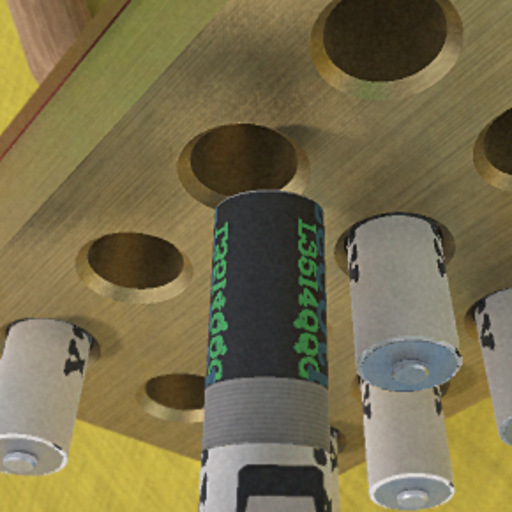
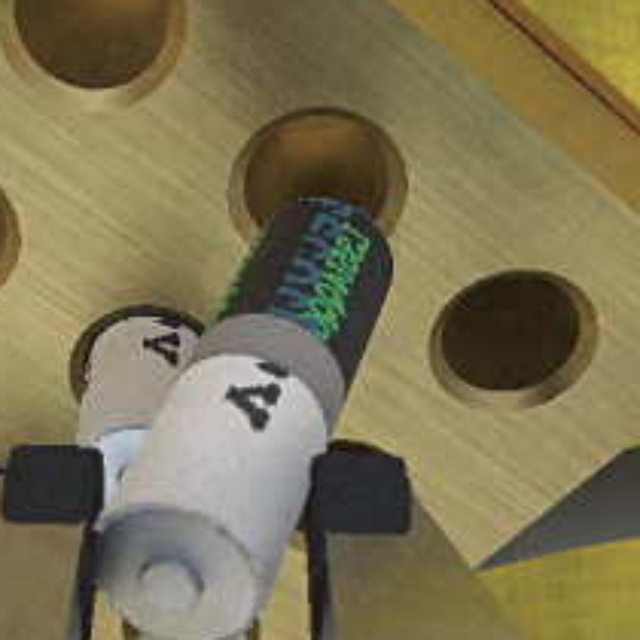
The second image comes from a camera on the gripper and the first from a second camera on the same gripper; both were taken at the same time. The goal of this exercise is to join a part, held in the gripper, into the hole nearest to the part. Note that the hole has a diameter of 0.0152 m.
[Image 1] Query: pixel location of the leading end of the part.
[269, 211]
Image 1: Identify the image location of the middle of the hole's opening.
[243, 171]
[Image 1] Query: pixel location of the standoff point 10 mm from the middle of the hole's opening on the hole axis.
[241, 228]
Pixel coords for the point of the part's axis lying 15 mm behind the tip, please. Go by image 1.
[267, 325]
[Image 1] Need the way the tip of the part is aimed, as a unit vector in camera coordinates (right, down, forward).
[0.01, -0.84, 0.55]
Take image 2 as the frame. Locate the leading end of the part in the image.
[323, 262]
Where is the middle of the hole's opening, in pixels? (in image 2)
[317, 193]
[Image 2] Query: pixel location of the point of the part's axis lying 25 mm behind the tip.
[259, 398]
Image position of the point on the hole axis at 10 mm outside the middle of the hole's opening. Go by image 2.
[321, 240]
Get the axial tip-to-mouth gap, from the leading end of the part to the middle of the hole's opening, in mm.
7.7
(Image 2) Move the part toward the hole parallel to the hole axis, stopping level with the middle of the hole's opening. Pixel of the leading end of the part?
[320, 225]
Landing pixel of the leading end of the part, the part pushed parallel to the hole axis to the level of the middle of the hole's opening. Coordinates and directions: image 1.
[270, 168]
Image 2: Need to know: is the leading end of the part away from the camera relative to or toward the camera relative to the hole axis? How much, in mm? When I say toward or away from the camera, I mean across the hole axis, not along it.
3.7 mm away
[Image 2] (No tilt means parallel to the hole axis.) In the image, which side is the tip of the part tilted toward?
Right
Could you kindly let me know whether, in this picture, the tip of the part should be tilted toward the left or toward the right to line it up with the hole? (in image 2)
The tip should be tilted toward the left.
